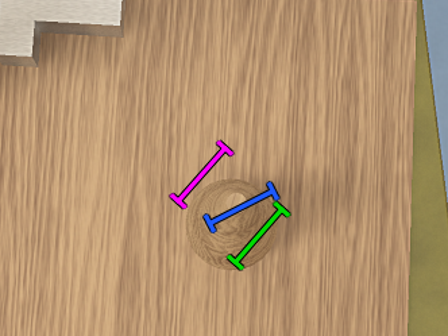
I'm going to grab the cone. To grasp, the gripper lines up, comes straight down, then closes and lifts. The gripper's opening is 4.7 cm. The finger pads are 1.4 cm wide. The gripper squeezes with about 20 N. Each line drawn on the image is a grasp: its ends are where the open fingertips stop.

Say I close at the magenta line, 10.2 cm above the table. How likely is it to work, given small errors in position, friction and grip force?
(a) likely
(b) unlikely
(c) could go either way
b
